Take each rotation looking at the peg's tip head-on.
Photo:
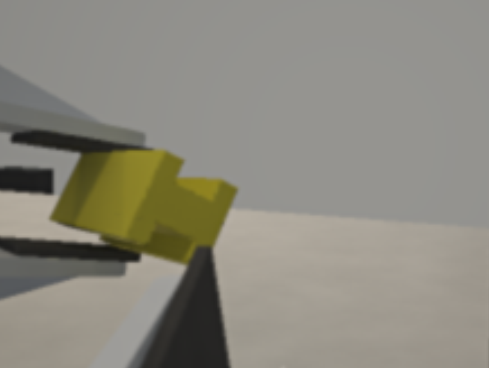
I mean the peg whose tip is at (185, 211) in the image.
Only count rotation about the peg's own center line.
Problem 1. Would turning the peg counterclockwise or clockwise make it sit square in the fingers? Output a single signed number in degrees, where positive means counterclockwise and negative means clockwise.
+17

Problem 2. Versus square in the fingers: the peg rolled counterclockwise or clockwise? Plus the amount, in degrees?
clockwise, 17 deg

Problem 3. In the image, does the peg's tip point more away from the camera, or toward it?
toward
